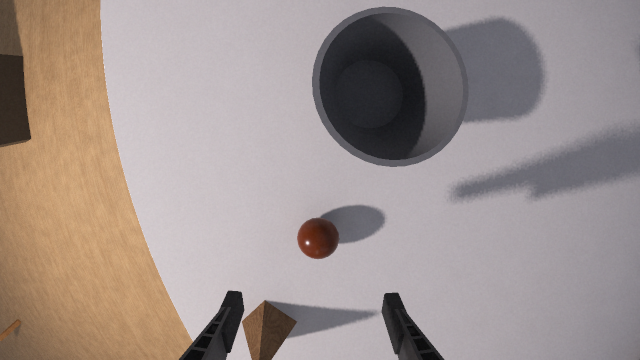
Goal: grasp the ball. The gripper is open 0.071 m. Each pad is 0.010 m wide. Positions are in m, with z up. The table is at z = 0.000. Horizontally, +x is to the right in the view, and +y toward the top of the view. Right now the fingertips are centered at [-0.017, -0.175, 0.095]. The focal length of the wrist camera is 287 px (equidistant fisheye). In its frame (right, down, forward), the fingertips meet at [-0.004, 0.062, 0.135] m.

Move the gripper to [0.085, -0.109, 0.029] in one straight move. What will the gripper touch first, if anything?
The cup

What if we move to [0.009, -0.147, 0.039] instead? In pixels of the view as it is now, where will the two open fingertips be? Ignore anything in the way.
[297, 212] and [405, 213]
